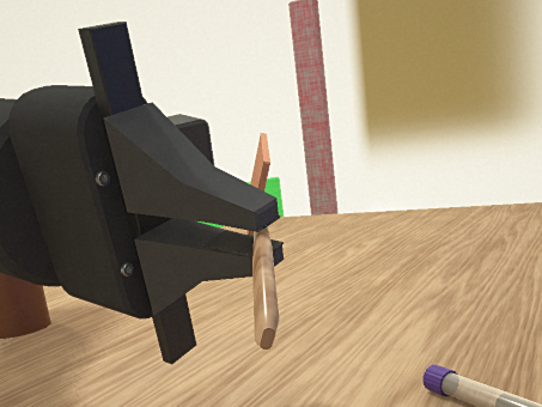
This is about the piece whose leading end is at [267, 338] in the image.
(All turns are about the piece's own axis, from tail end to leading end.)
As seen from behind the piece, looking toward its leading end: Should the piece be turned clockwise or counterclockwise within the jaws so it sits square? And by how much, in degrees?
clockwise, 18.4°

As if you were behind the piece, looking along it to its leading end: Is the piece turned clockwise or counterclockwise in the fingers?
counterclockwise
